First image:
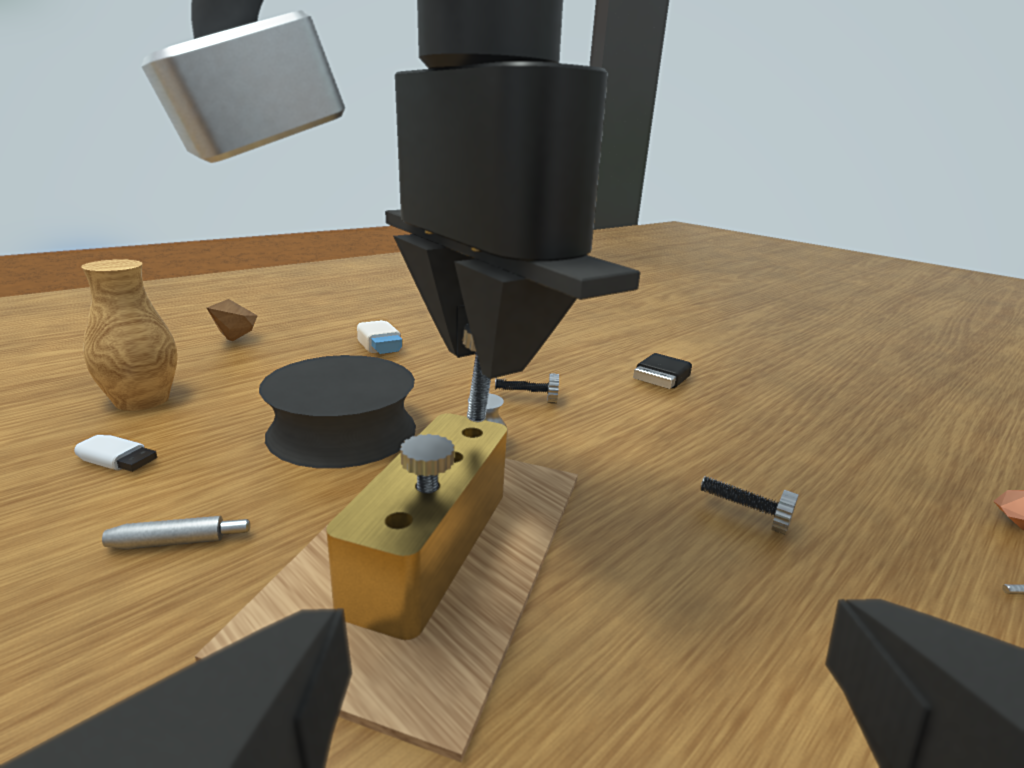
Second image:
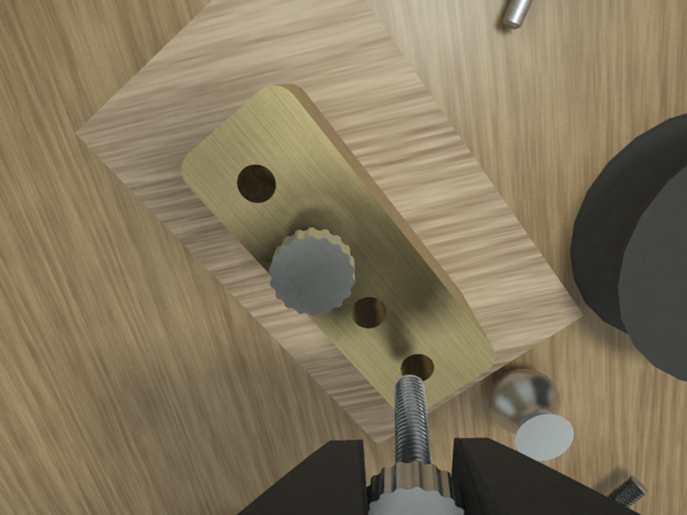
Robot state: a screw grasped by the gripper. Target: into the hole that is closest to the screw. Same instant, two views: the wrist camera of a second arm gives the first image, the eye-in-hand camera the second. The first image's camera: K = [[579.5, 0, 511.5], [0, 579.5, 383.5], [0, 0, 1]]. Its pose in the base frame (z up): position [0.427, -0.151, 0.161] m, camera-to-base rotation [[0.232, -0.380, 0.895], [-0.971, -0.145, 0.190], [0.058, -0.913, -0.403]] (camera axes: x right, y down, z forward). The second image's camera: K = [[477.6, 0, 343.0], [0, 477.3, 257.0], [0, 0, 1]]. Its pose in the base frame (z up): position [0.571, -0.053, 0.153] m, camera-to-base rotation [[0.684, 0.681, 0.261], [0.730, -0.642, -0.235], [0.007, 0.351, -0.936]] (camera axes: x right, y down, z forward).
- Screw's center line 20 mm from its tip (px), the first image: (481, 376)
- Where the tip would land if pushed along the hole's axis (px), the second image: (405, 367)
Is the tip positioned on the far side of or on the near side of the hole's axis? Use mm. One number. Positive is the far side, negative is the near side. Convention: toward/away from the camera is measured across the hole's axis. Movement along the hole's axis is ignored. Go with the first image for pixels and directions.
-3
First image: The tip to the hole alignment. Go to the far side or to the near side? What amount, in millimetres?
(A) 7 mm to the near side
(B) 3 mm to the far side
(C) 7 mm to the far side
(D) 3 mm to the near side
B
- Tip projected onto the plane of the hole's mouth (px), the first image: (475, 436)
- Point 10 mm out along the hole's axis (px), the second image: (423, 390)
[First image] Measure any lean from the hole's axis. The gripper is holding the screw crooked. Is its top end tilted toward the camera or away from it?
toward
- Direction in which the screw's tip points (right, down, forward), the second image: [0.10, -0.39, 0.92]
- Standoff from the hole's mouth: 9 mm
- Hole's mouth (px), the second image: (417, 368)
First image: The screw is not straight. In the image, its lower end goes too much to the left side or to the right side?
left
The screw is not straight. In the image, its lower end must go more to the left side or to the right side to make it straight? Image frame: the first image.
right
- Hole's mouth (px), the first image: (472, 432)
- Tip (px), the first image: (476, 417)
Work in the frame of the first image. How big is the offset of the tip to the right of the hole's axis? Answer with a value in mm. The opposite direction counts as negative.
1
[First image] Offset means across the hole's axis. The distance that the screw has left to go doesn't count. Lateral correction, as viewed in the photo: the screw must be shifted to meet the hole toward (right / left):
Left
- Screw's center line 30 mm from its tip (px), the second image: (413, 479)
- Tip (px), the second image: (409, 386)
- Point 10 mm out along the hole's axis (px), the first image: (472, 412)
